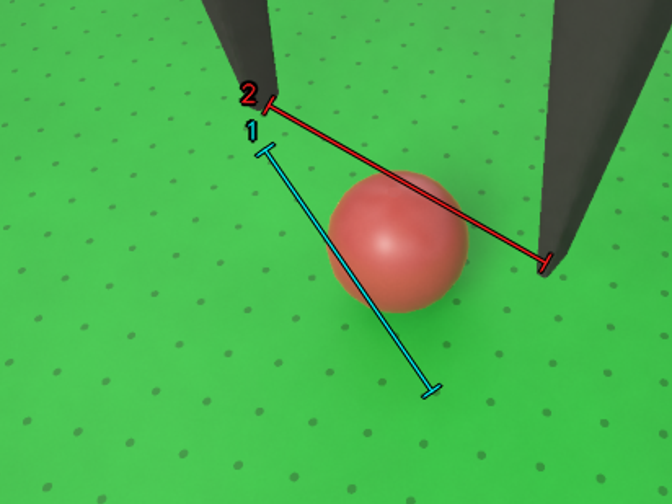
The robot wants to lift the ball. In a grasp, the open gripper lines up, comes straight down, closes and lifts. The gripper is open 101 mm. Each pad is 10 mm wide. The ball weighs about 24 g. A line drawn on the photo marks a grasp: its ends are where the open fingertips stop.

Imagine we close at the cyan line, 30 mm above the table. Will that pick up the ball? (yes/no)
no
